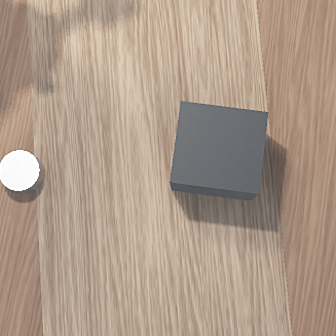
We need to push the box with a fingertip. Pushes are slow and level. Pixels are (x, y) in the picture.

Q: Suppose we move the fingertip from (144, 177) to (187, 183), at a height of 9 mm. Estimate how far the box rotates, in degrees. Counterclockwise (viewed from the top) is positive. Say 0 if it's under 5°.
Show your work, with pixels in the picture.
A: In the picture, it goes mostly right.
The center of mass is at (217, 153). Projected to the push's height, it's at (215, 157).
The push's line passes below the center of mass.
Pushing right, below the center of mass, turns it counterclockwise.
Answer: 18
